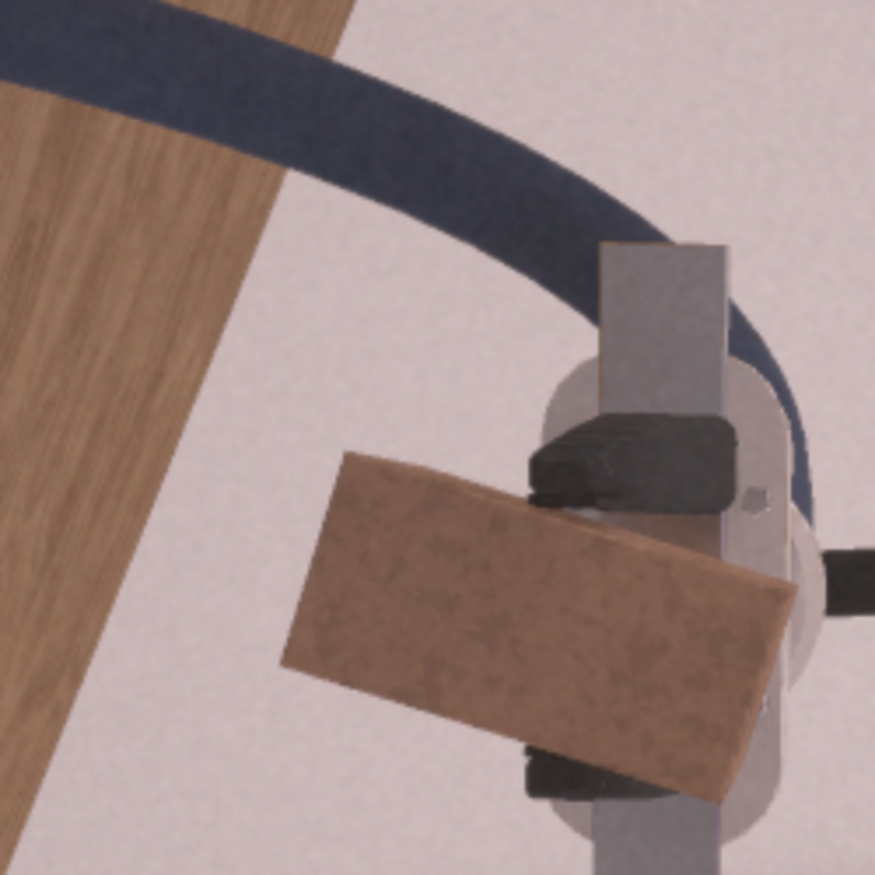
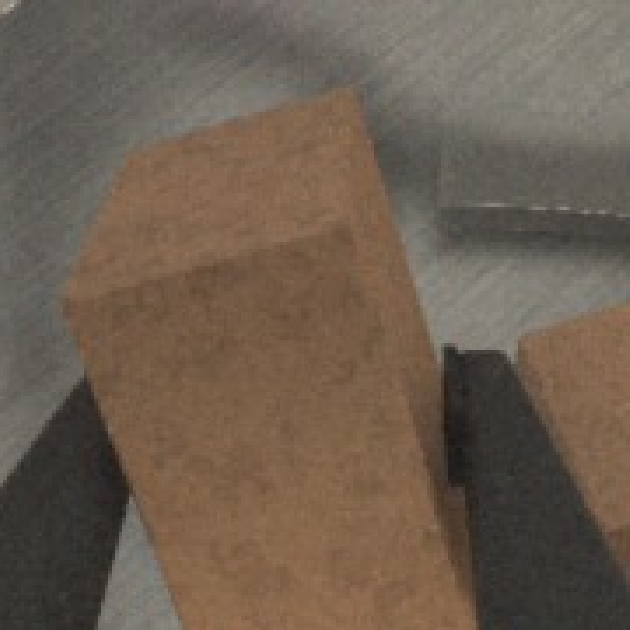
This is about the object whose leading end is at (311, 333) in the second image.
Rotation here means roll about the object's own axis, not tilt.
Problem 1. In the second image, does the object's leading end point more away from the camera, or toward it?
away
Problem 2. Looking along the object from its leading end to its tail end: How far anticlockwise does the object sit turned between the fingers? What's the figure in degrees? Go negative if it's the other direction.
-17
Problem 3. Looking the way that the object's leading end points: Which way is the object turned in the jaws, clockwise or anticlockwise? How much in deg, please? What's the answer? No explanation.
17° anticlockwise
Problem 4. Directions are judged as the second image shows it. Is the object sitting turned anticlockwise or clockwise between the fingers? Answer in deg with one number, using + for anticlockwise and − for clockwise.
+17
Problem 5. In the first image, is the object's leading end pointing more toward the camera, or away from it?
toward
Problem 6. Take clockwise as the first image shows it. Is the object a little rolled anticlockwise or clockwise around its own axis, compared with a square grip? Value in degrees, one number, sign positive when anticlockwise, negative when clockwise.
-17
